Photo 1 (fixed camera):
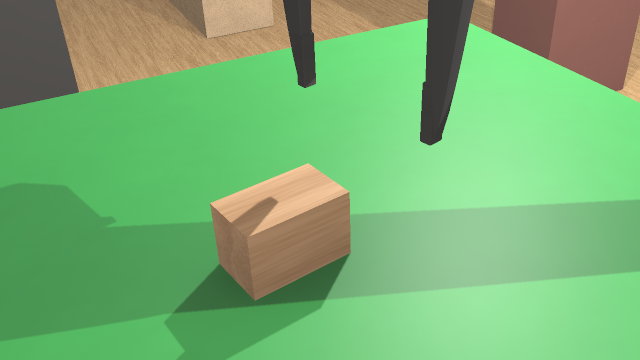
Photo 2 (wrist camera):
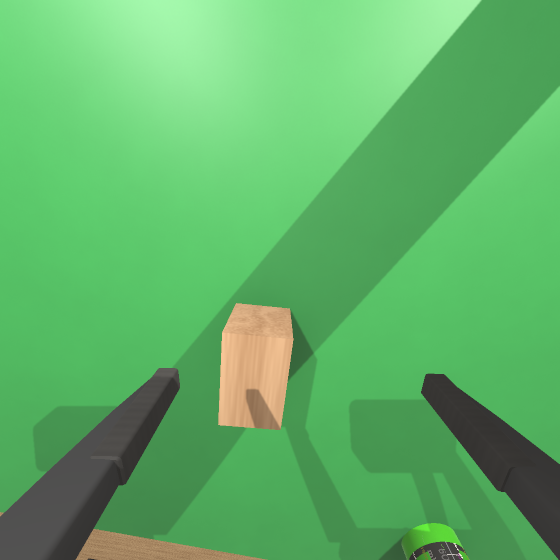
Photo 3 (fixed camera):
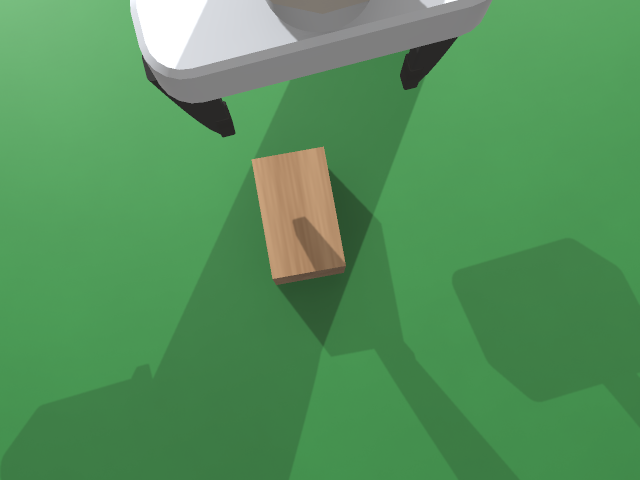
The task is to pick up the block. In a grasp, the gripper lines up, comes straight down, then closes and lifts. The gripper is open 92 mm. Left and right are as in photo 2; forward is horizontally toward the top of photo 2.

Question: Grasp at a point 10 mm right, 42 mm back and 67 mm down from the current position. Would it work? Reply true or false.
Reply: false
